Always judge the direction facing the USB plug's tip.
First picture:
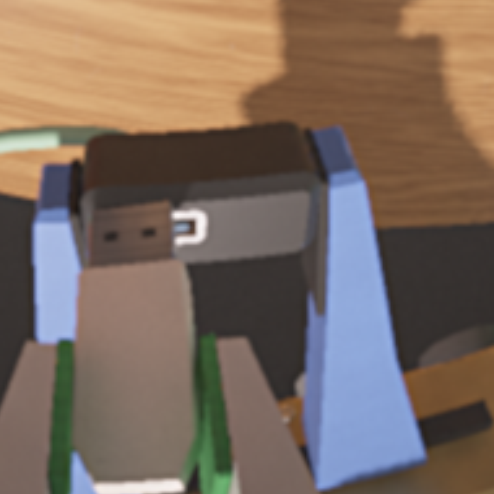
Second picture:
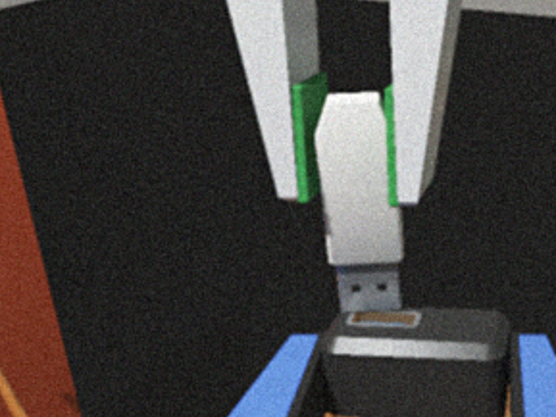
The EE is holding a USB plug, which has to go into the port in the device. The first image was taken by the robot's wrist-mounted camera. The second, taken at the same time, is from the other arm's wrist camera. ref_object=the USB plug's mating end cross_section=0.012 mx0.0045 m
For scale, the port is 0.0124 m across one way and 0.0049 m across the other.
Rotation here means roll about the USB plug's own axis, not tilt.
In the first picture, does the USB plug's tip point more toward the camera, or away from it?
away
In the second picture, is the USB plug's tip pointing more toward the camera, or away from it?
away
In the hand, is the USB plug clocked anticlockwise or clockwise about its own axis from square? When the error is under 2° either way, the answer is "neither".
clockwise
